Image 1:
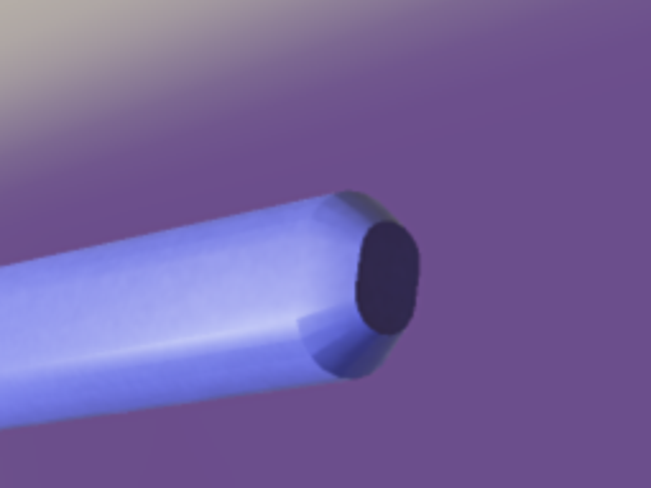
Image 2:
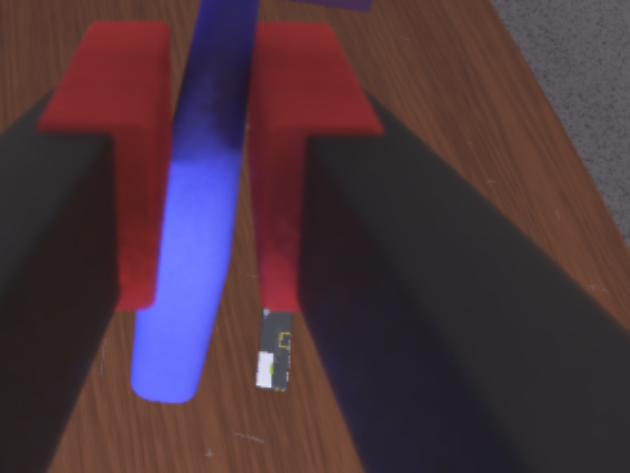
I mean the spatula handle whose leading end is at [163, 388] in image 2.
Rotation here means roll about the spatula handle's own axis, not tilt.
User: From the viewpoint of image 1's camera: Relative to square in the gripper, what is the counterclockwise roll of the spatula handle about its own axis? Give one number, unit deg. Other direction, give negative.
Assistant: 4

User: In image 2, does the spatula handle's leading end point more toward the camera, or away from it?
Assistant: Away

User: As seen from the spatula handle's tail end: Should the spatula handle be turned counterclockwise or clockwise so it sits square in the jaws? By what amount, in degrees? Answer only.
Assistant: 4° counterclockwise
